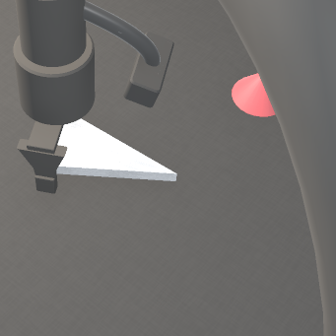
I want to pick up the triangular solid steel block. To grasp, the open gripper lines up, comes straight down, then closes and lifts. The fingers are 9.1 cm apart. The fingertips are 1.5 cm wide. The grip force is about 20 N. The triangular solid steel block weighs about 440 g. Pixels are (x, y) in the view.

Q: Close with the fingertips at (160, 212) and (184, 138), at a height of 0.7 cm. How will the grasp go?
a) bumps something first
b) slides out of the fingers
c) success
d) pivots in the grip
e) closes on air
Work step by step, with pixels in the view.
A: Way in: clear.
The fingers overlap it by 0.5 cm from their tips.
Width at the pads: 0.6 cm
Once gripped, the pads press on it about 15° from head-on.
Weight: about 440 g
Center of mass: (91, 152), 7.9 cm horizontally from the middle of where it's gripped
That's more twist than the pads can resist.
Answer: d
